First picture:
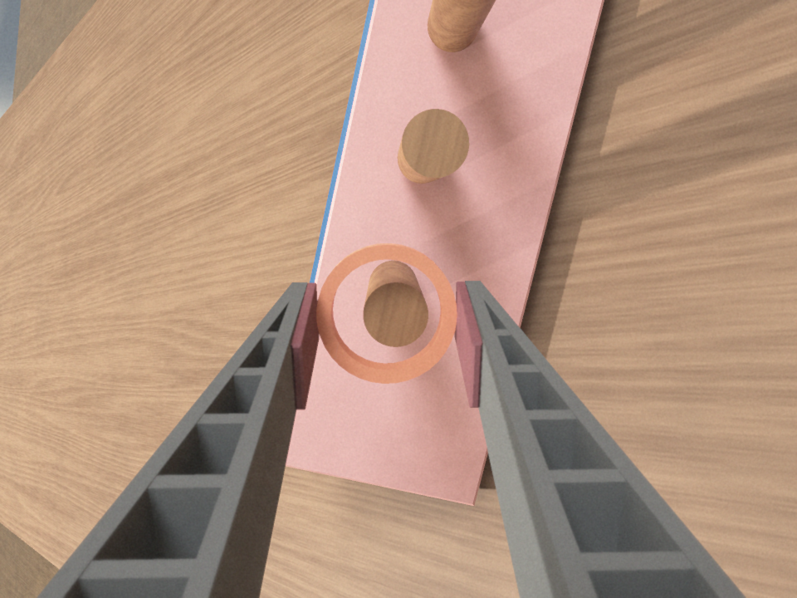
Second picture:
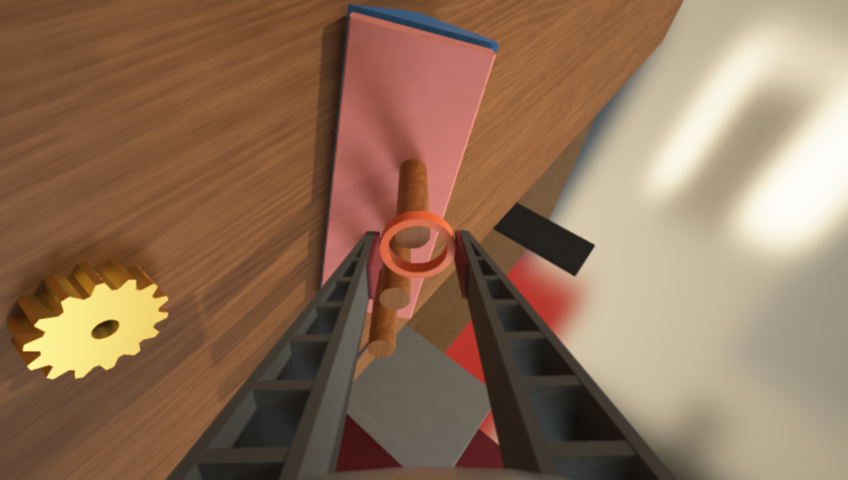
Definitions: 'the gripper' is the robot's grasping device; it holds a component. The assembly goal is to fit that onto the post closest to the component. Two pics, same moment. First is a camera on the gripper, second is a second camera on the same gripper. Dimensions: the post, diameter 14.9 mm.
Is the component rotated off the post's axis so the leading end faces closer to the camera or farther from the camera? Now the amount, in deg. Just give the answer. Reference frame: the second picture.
0 degrees

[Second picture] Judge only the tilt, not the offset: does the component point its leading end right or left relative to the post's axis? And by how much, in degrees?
0 degrees

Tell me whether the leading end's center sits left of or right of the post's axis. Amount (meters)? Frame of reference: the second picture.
Right, 0.002 m

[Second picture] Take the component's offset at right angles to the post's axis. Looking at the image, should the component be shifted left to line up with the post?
Yes

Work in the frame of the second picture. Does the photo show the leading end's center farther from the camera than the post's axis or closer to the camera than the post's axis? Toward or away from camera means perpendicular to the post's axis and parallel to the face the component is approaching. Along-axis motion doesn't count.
Farther

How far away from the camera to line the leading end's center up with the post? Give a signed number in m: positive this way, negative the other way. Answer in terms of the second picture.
-0.001
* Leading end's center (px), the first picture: (386, 310)
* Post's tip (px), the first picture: (395, 314)
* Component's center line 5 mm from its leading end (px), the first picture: (386, 314)
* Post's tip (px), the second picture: (412, 234)
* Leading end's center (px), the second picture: (417, 241)
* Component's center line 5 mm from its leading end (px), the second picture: (417, 248)
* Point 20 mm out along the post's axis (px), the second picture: (412, 266)
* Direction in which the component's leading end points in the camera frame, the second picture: [-0.02, -0.60, 0.80]
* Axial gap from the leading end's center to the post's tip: 0.003 m
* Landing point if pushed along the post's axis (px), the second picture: (417, 237)
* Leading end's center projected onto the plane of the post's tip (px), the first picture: (386, 308)

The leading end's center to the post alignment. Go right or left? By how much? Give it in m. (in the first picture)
Right, 0.002 m
